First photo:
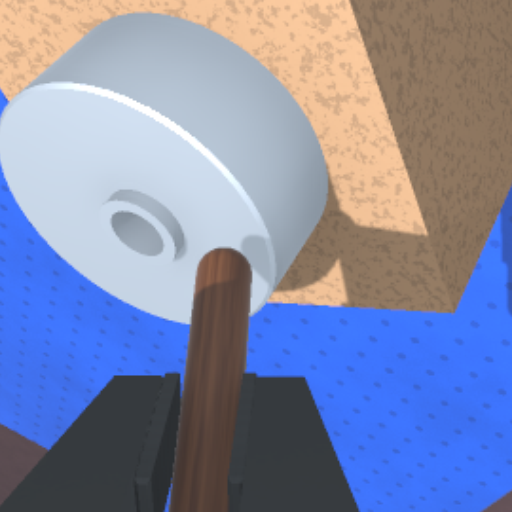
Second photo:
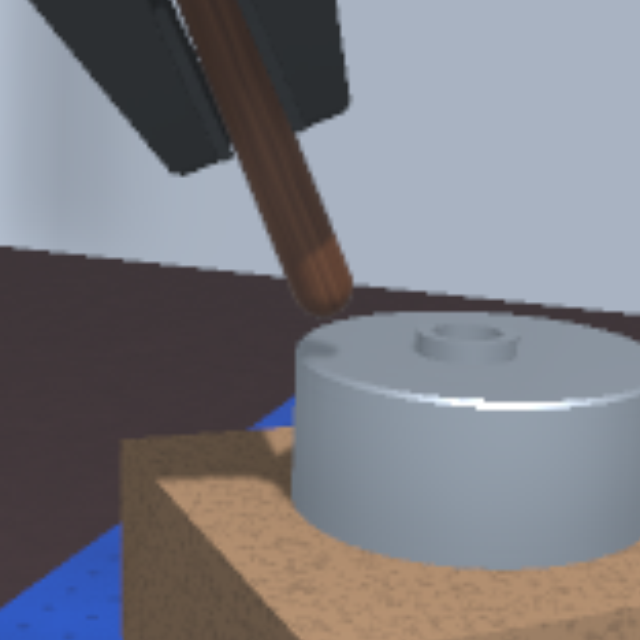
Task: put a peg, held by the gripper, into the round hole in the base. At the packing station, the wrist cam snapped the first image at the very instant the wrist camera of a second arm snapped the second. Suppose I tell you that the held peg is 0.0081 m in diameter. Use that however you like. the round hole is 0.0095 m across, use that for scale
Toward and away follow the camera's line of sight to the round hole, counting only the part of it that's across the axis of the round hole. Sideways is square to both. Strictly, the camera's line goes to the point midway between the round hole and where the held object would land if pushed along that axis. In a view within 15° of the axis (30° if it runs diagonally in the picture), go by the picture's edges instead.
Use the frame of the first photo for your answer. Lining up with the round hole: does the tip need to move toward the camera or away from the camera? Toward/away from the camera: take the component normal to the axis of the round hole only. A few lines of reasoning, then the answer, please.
The first photo: tip at [226, 254], round hole at [137, 234]
The second photo: tip at [333, 314], round hole at [467, 332]
Let g be the gap along the axis, d the offset away from the first photo's camera, and s the offset to the right in the first photo
s ≈ 12.5 mm
In the first photo it looks -5.8 mm out along the axis: 0.84 g + 0.55 d - 0.03 s = -5.8
In the second photo it looks 1.2 mm out along the axis: 0.97 g + 0.21 d + 0.09 s = 1.2
Solving: g = 3.3 mm, d = -14.9 mm
Final answer: Away
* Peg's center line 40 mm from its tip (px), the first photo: [203, 500]
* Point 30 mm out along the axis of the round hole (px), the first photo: [21, 371]
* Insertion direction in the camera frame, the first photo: [0.34, -0.71, 0.62]
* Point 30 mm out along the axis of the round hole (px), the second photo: [480, 110]
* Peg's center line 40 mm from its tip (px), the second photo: [219, 25]
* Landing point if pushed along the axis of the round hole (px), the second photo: [332, 338]
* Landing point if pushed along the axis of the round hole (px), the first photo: [236, 240]
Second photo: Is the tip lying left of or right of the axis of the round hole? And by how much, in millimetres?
Left, 17.8 mm
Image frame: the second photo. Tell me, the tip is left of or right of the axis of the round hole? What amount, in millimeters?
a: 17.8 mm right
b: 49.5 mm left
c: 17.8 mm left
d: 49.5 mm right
c
